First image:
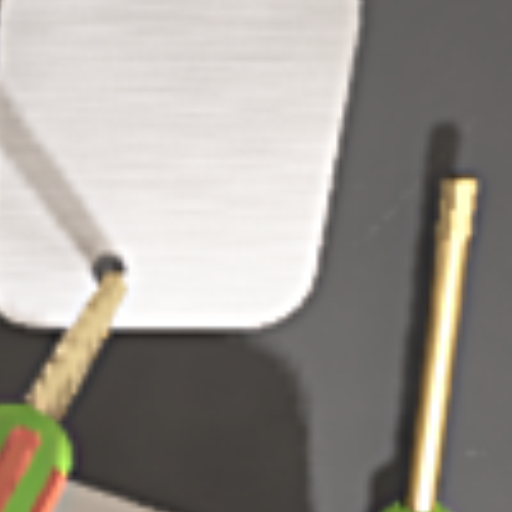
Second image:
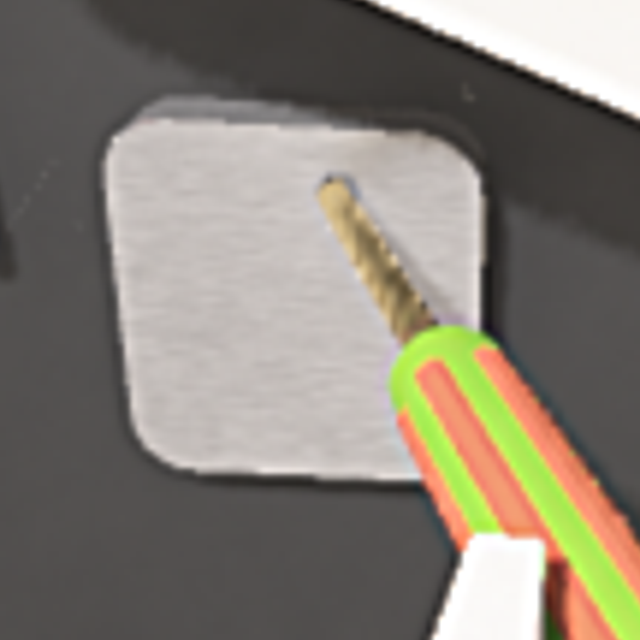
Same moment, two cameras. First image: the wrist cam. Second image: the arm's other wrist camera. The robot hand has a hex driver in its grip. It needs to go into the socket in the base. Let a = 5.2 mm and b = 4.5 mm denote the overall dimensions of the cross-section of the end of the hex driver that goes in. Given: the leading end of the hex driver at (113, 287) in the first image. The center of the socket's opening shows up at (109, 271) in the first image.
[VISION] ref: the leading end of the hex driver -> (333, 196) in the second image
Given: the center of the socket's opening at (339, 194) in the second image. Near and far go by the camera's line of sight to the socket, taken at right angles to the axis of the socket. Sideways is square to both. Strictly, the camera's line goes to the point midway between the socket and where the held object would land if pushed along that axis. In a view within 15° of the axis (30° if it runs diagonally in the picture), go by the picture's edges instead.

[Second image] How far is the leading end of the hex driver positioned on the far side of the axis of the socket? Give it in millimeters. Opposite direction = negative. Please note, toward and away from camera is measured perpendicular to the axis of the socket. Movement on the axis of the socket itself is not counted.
-1.2
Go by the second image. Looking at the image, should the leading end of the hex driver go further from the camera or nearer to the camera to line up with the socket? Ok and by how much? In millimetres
1.2 mm further
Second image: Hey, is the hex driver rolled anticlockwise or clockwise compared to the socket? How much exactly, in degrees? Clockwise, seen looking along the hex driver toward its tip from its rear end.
Unclear from this view: probably between 7° clockwise and 31° anticlockwise. I'd look again from closer, or from another side.
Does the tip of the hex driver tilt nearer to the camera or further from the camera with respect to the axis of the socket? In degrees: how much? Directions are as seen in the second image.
10° further
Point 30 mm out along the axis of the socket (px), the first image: (144, 334)
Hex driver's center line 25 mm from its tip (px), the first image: (82, 341)
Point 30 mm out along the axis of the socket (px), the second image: (302, 274)
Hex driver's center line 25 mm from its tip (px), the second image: (371, 257)
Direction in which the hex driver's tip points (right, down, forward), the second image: [-0.35, -0.46, 0.82]
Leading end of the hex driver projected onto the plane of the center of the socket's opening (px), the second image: (338, 186)
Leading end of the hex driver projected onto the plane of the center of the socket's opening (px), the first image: (109, 278)
